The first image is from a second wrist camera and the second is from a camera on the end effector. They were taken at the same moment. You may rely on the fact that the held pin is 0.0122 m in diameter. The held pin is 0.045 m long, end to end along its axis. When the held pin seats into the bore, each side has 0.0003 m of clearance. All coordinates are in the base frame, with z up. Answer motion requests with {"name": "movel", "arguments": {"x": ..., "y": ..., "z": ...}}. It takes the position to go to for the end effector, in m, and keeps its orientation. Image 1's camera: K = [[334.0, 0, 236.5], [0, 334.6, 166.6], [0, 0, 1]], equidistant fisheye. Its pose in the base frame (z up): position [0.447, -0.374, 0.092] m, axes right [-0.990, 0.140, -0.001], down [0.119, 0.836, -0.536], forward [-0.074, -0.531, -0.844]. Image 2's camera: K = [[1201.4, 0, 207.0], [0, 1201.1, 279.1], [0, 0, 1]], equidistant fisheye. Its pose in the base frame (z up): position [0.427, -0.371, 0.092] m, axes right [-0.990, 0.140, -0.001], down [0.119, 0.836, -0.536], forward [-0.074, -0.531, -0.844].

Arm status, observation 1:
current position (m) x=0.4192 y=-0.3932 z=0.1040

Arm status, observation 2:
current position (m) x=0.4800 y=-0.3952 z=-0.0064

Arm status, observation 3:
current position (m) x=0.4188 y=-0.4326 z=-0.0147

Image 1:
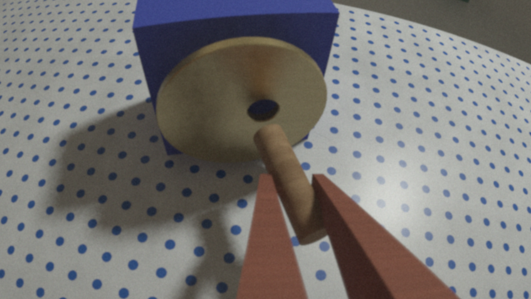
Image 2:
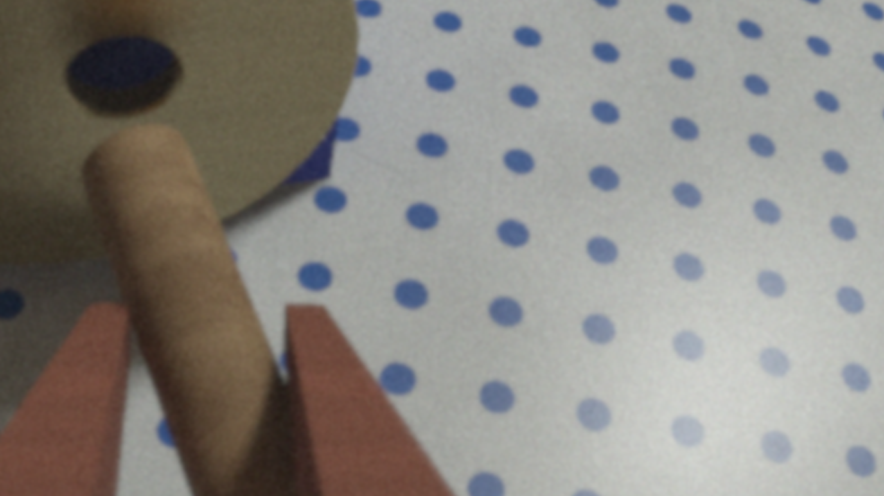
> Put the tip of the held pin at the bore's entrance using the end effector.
{"name": "movel", "arguments": {"x": 0.4190, "y": -0.4420, "z": -0.0112}}

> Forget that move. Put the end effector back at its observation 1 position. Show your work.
Now at x=0.4188 y=-0.4326 z=-0.0147
Move by x=0.0004 y=0.0394 z=0.1187
x: 0.4188 + 0.0004 = 0.4192
y: -0.4326 + 0.0394 = -0.3932
z: -0.0147 + 0.1187 = 0.1040
Answer: {"name": "movel", "arguments": {"x": 0.4192, "y": -0.3932, "z": 0.1040}}

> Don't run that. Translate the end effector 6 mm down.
{"name": "movel", "arguments": {"x": 0.4188, "y": -0.4326, "z": -0.0207}}
